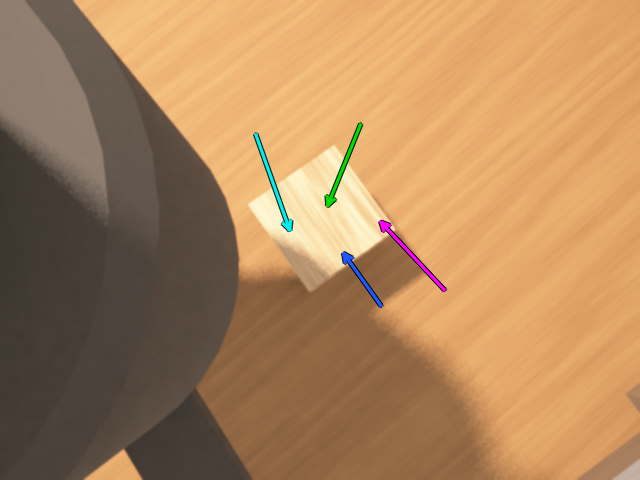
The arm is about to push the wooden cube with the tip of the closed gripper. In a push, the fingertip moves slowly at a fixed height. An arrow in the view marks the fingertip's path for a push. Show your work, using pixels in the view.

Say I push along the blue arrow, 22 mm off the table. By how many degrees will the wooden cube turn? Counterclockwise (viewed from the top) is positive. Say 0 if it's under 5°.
Center of mass: (321, 224)
Path: (380, 305) to (343, 253)
The line of the push goes through the center of mass.
That leaves almost no lever to turn it.
Answer: 0
